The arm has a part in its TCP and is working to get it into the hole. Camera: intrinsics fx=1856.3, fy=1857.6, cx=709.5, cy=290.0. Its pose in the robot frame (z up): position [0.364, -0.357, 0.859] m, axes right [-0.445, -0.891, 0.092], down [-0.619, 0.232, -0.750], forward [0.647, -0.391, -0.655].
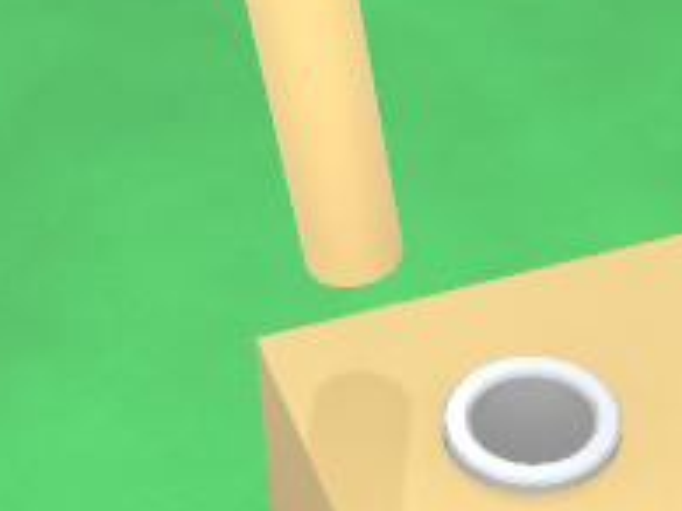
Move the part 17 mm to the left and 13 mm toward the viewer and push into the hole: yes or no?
No. That move goes the wrong way. Swing the part's rear end 6.8 deg to the right, pivoting on its bottom. Move the part 17 mm to the right and 13 mm toward the viewer. Then guide it straight in.
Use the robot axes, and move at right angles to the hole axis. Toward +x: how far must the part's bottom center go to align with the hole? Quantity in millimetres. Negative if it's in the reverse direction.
-18
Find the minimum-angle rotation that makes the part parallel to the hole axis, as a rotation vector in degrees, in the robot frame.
[6, -2, 0]
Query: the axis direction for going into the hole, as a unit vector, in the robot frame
[0.00, 0.00, -1.00]
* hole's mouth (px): [532, 415]
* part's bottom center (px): [356, 261]
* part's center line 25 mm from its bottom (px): [312, 49]
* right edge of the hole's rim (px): [594, 415]
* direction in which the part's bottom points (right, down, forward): [0.03, 0.74, 0.67]
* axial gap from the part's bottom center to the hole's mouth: 8 mm
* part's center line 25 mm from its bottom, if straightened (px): [346, 48]
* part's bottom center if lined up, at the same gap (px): [535, 354]
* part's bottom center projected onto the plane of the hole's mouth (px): [358, 323]
